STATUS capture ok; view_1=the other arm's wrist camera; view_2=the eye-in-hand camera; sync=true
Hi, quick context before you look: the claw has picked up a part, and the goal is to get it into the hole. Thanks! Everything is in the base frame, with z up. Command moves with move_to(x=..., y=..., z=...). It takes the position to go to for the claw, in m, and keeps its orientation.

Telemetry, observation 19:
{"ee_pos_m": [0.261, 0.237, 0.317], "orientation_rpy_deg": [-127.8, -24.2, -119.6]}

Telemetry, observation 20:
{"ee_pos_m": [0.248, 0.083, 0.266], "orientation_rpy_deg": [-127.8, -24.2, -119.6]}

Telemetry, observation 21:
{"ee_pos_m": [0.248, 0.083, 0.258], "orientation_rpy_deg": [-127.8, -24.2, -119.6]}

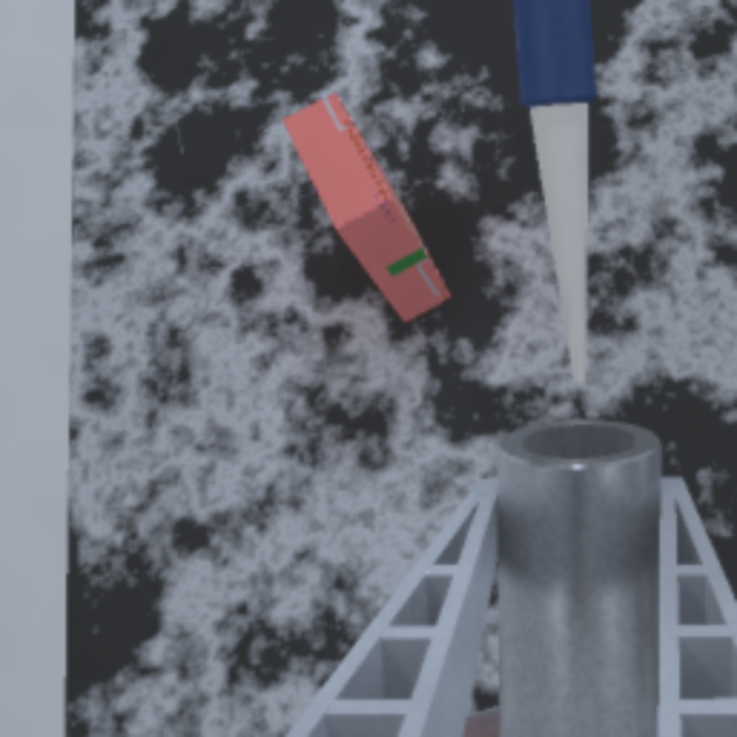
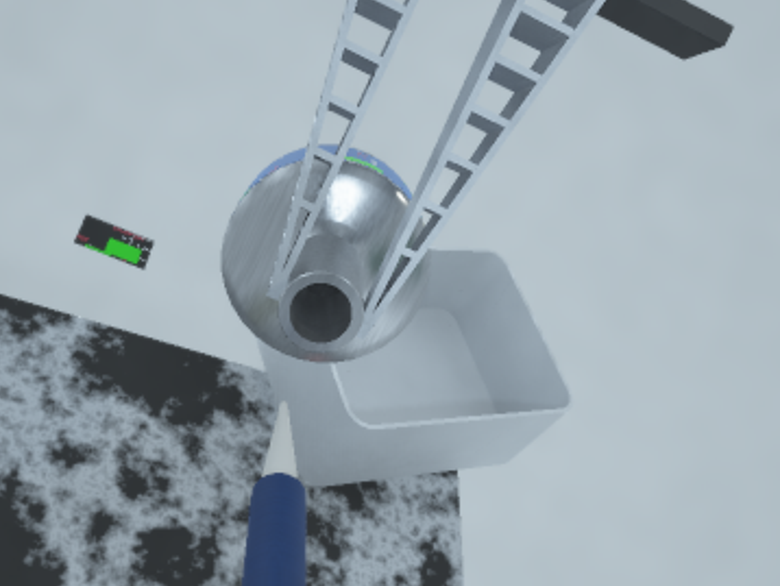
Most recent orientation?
[-127.8, -24.2, -119.6]
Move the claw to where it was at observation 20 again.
move_to(x=0.248, y=0.083, z=0.266)
